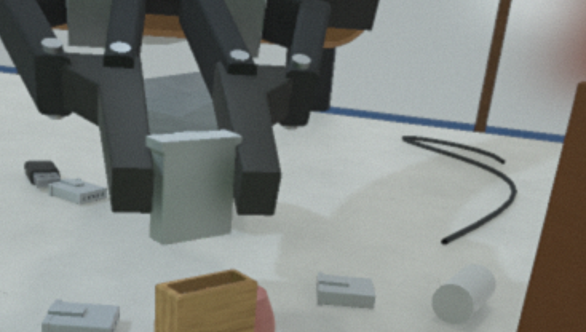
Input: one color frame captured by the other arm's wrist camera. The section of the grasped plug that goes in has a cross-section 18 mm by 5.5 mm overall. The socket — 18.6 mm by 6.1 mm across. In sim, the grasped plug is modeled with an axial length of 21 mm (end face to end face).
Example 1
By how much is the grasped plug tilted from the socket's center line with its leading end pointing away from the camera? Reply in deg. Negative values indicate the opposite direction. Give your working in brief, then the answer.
If it were straight, the grasped plug would be seen about 71° from end-on
It's seen about 71° from end-on
Its tail end leans 71 - 71 = 0°
Answer: 0
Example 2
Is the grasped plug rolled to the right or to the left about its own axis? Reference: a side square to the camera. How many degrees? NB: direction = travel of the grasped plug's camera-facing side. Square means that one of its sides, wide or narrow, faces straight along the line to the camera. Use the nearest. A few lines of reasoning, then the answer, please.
Across its leading end, its midline runs from [155, 242] to [224, 230]
Square to the camera, that would run from [149, 233] to [232, 238]
So it's rolled about 34° to the right
Answer: 34° right
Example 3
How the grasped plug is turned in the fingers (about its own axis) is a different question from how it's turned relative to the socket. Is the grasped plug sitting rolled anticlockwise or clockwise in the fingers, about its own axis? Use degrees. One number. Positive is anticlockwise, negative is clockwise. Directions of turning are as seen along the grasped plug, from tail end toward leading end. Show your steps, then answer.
Across its leading end, its midline runs from [155, 242] to [224, 230]
Square in the fingers, that would run from [149, 235] to [232, 236]
So it's rolled about 27° anticlockwise
Answer: 27
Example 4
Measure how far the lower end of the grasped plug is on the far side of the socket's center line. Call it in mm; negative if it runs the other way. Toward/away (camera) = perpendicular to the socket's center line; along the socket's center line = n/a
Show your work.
Leading end at [191, 236], socket at [207, 282]
Gap along the axis ≈ 10.8 mm
Pushed straight in, it lands at [189, 282]
Its miss has a component of 1.7 px nearer to the camera
Scale that way ≈ 1.67 px/mm
Offset = 1.7 / 1.67 = 1.0 mm
Answer: -1.0
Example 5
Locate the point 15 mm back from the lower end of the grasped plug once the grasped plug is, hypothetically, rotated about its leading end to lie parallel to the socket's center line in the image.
[193, 167]
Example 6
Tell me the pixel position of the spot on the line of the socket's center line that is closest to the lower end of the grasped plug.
[209, 235]
